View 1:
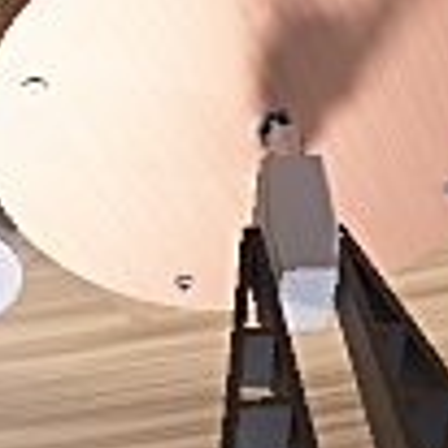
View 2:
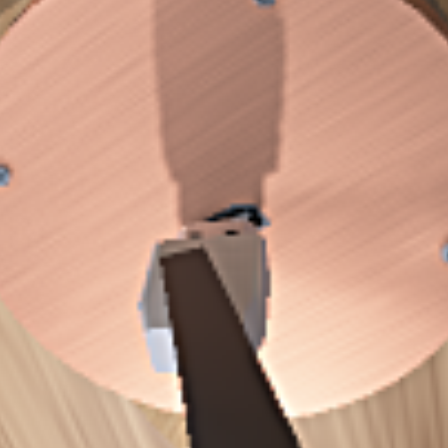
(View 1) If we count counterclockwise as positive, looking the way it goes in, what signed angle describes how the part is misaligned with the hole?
-27°
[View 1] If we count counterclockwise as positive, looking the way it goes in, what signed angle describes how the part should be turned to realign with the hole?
27°
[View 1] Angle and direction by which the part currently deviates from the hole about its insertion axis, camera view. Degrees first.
27° clockwise
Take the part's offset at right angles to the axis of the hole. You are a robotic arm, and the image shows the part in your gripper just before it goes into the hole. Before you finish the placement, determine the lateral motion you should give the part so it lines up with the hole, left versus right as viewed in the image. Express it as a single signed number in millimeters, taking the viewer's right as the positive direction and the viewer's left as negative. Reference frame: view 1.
+1.1 mm
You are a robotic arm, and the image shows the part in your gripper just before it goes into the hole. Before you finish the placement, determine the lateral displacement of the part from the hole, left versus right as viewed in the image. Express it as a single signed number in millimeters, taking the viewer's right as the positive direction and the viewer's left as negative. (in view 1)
-1.1 mm
